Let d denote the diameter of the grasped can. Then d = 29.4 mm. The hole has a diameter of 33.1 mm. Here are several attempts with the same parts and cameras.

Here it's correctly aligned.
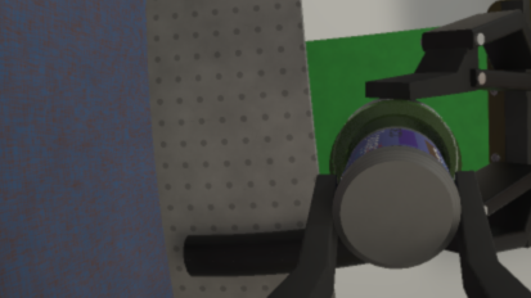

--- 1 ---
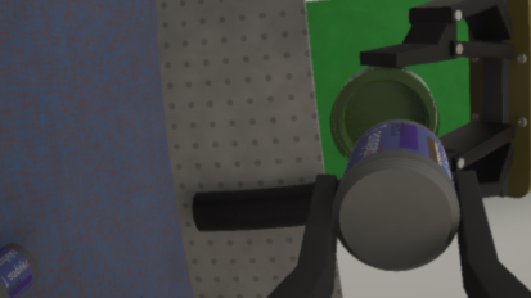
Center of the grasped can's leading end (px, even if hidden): x=398, y=163
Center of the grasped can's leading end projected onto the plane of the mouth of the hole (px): x=397, y=131

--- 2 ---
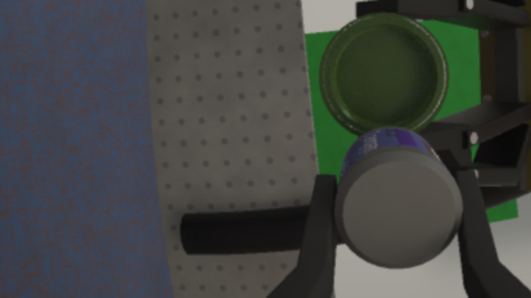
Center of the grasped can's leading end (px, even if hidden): x=390, y=171
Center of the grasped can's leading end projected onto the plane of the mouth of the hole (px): x=390, y=164
